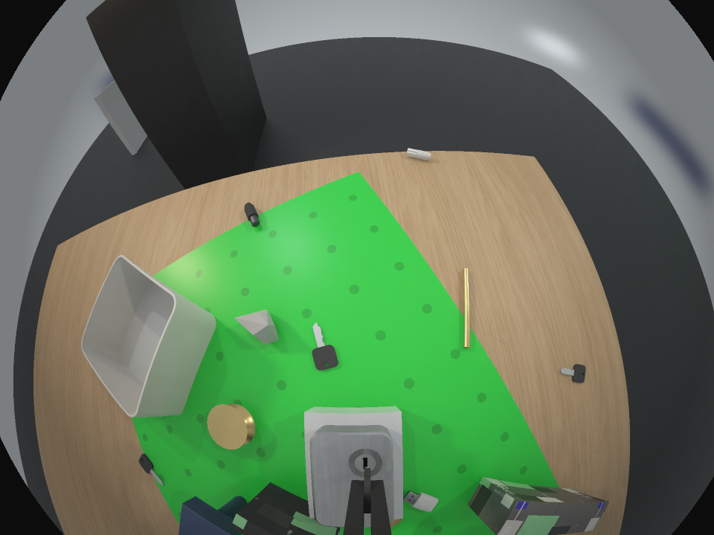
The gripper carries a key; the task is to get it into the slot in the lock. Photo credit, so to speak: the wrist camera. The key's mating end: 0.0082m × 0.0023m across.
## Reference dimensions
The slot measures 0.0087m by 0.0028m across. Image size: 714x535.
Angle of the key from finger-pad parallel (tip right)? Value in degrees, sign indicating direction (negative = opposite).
0

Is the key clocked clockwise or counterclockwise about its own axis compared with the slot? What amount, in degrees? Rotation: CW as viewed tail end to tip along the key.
Clockwise, 1°

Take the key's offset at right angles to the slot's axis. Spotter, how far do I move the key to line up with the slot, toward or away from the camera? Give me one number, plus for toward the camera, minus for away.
+1.7 mm

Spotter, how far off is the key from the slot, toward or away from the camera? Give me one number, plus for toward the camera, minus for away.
-1.7 mm

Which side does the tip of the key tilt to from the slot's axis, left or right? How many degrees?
0°

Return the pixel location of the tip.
[367, 468]

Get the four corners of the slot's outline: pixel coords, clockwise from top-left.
[363, 457], [367, 457], [367, 468], [363, 468]

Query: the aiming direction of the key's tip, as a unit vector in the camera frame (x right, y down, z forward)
[0.00, 0.42, 0.91]

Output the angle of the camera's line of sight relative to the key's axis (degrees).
21°

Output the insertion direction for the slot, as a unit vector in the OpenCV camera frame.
[0.00, 0.42, 0.91]

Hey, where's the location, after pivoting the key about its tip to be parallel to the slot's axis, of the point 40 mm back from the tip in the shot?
[367, 493]

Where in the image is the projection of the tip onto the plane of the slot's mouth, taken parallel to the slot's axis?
[367, 465]
